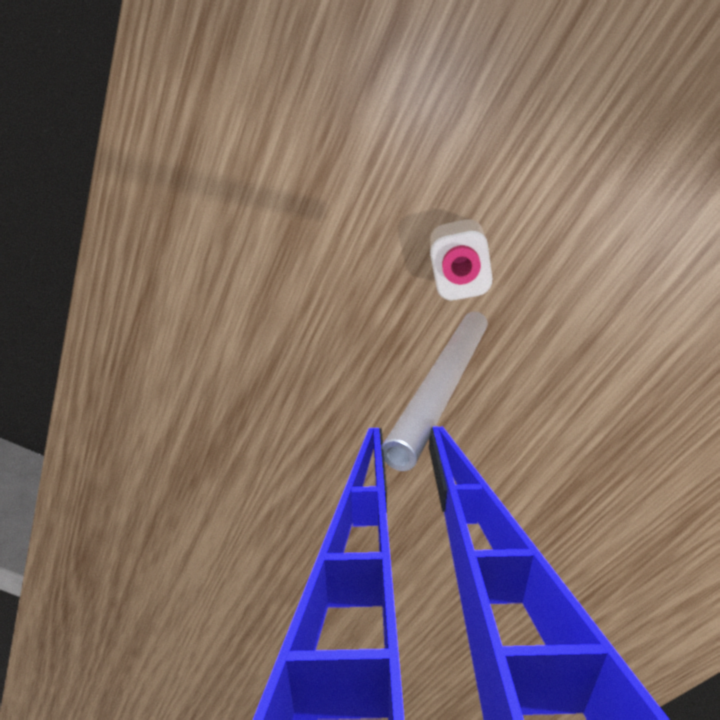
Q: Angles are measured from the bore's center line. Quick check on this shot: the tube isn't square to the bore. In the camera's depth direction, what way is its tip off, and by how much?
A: Away from the camera, 6°

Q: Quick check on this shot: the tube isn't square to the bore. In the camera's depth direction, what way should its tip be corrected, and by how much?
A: Toward the camera, 6°

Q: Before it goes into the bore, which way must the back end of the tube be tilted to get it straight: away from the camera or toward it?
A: The back end must be tilted 6° away from the camera.

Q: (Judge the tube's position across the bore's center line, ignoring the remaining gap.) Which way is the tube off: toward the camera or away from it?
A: Away from the camera, 1 mm.

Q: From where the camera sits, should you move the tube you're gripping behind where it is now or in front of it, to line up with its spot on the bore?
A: In front

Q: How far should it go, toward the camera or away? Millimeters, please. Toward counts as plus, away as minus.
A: +1 mm

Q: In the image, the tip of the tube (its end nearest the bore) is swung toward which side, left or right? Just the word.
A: right

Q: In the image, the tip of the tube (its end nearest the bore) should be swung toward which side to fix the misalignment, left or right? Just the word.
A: left

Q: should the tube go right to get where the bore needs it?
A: no
